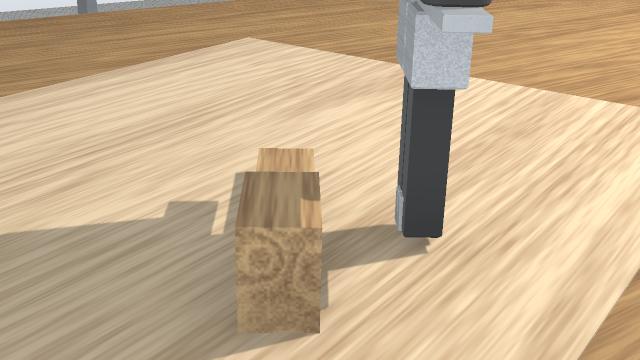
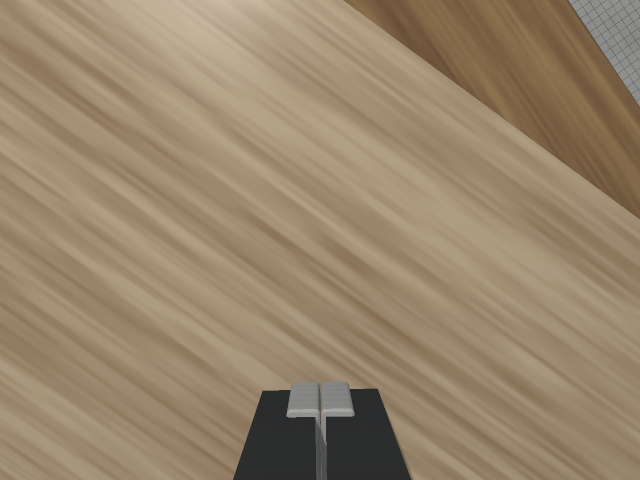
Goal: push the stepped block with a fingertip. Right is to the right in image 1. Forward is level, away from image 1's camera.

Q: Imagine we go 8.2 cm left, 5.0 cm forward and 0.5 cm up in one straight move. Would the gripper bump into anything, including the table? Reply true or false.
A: true
